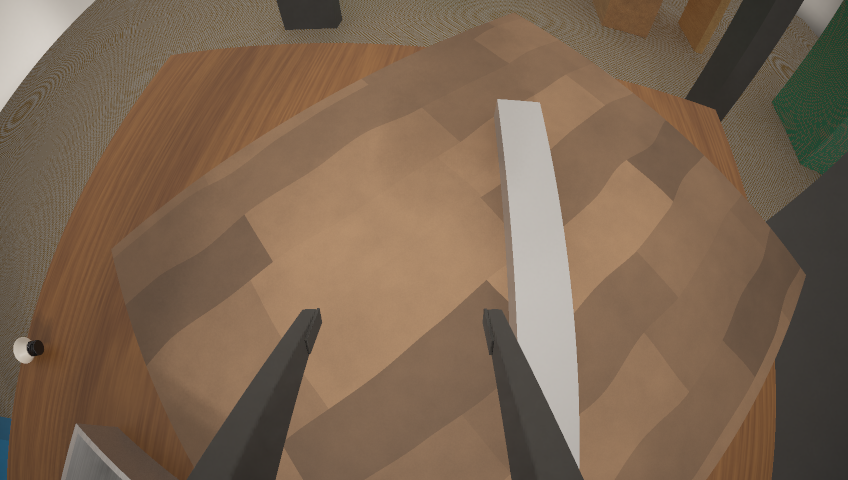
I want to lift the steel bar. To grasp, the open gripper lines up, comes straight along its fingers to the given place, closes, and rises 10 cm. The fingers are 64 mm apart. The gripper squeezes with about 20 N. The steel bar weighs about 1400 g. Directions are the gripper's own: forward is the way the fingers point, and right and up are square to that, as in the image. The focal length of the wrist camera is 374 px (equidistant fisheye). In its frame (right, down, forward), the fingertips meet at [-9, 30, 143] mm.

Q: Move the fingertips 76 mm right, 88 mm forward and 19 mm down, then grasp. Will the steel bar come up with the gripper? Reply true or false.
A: true

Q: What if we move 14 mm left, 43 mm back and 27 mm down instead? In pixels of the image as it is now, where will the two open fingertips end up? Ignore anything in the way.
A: [272, 438] and [449, 448]

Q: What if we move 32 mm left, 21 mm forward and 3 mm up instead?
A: [265, 280] and [402, 282]

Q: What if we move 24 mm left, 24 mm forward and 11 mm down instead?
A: [288, 302] and [421, 304]

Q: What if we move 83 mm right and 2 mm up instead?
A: [529, 309] and [662, 300]

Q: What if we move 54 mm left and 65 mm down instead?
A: [247, 408] and [363, 419]

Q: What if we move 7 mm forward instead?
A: [325, 304] and [480, 304]

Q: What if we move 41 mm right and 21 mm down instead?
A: [423, 356] and [569, 350]

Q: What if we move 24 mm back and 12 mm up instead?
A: [299, 328] and [495, 329]
